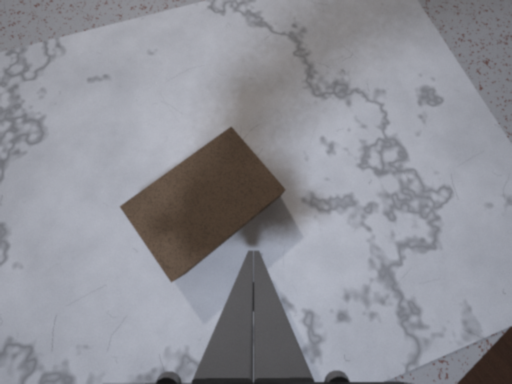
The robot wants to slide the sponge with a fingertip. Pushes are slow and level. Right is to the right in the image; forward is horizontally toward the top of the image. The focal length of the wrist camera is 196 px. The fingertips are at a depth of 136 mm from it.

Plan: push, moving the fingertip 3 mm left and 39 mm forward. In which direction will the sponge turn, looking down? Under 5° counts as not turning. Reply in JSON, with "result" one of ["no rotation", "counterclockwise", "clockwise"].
{"result": "counterclockwise"}

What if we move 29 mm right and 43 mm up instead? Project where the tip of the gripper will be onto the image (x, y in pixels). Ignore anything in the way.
[314, 266]
